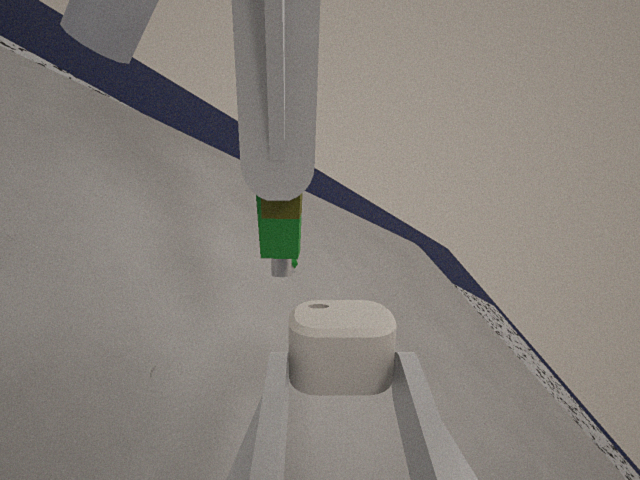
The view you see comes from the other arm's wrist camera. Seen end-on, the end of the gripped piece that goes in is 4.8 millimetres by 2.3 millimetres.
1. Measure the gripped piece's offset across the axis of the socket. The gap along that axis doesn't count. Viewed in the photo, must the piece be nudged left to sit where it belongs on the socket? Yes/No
No

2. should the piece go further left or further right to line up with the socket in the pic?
further right

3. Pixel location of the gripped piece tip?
[281, 275]

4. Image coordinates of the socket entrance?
[318, 306]

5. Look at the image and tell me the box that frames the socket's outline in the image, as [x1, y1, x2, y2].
[308, 304, 328, 308]

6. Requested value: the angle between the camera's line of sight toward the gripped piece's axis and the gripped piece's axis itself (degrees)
69

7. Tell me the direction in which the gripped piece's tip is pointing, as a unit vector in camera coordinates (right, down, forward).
[-0.01, 0.96, 0.28]

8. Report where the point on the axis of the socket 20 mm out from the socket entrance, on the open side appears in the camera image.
[319, 226]

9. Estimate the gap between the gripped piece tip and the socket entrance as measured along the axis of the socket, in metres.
0.0079

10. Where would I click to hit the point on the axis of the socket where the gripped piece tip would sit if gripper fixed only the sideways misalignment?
[318, 275]

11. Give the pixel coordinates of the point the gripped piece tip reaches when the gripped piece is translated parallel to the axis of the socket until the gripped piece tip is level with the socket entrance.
[281, 306]

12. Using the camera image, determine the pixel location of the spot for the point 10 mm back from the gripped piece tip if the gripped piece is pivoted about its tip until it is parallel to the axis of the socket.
[280, 234]
